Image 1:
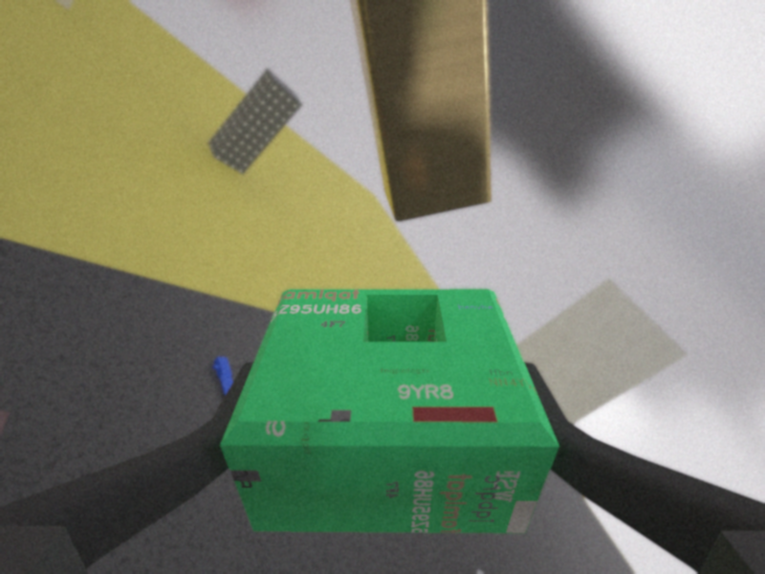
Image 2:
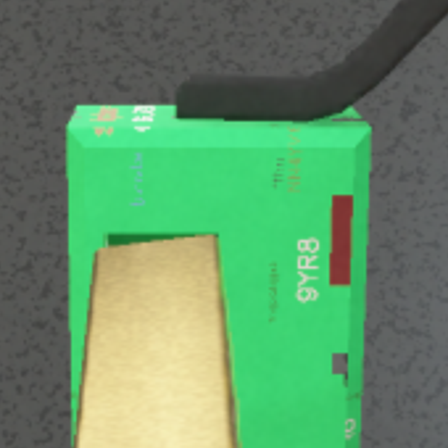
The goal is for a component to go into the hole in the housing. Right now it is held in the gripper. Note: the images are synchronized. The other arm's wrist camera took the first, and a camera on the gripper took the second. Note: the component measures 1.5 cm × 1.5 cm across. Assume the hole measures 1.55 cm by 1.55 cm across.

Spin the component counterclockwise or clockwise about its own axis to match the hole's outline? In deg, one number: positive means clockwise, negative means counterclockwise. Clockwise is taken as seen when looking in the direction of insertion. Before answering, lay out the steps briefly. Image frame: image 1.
Across its tip, its midline runs from [388, 205] to [478, 186]
Matched to the hole, that would run from [388, 203] to [479, 188]
So it's rolled about 7° counterclockwise
=> 7

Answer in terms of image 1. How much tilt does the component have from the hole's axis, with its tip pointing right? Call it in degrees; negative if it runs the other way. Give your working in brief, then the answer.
Tip at [433, 195]
20 mm back along its center line: [418, 57]
If it were straight, that would be at [442, 54]
The difference has a component of 24.4 px left
At about 7.36 px/mm, that's 24.4 / 7.36 = 3.3 mm
Its tail end leans asin(3.3 / 20) = 9° that way, so its tip points right
=> 9

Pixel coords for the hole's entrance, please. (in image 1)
[403, 316]

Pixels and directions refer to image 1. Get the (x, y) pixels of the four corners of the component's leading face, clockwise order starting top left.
[383, 191], [464, 173], [494, 202], [395, 223]

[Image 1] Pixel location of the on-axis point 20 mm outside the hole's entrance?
[405, 224]

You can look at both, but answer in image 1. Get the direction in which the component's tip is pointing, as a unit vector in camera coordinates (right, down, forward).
[0.18, 0.82, 0.54]

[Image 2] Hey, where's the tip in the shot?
[163, 300]

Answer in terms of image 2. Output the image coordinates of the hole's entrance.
[161, 290]

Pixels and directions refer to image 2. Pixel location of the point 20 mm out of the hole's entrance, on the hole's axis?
[160, 326]

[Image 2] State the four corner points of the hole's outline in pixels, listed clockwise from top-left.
[102, 233], [219, 233], [218, 346], [104, 346]

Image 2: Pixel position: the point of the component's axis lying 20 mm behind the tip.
[163, 371]

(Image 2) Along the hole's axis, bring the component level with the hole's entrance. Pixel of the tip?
[164, 257]

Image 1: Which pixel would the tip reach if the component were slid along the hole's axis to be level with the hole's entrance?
[425, 317]
